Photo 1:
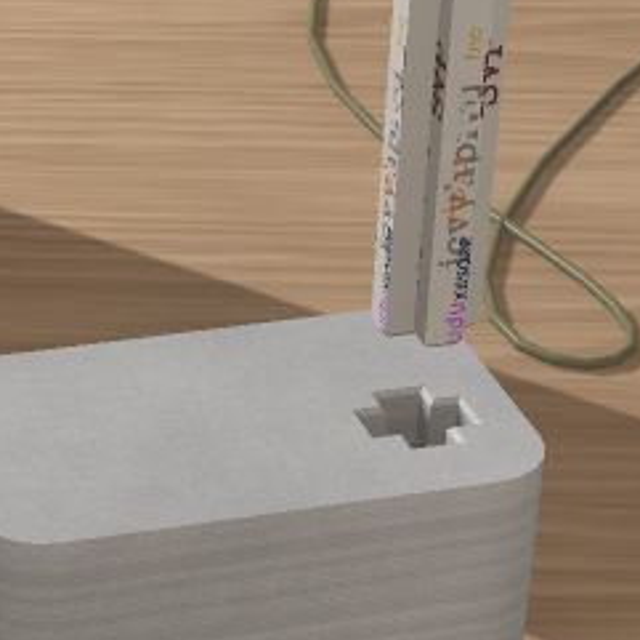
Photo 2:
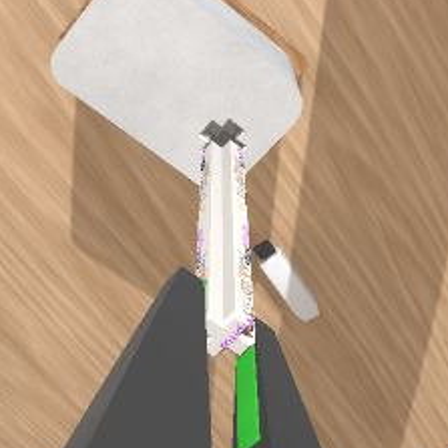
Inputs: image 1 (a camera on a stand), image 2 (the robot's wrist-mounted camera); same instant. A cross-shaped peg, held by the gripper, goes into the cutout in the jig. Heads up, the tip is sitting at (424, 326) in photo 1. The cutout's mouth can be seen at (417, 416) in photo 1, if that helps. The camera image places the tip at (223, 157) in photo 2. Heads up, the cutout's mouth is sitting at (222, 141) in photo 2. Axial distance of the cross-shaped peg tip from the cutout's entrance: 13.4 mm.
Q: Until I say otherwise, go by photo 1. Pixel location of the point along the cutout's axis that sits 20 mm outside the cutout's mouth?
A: (428, 280)

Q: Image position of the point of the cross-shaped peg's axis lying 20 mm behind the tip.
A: (436, 183)

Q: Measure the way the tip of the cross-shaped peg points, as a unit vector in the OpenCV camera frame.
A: [0.00, 0.85, 0.53]

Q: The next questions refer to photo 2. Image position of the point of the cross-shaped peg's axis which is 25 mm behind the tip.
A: (223, 193)

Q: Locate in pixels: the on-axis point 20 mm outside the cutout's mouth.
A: (223, 166)

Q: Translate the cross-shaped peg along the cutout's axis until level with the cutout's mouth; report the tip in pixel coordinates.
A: (222, 141)

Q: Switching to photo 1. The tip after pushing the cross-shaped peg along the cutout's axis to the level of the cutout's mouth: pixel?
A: (417, 416)

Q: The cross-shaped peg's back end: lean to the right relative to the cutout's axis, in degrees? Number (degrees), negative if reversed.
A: 0

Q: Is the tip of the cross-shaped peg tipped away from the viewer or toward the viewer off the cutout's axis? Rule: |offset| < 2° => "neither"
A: neither

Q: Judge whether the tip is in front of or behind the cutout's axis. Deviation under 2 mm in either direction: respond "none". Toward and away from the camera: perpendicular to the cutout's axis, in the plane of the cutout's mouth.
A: none

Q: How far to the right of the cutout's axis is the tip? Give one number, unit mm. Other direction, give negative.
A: 0.0

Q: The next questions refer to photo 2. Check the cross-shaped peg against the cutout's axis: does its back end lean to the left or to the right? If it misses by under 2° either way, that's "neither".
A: neither
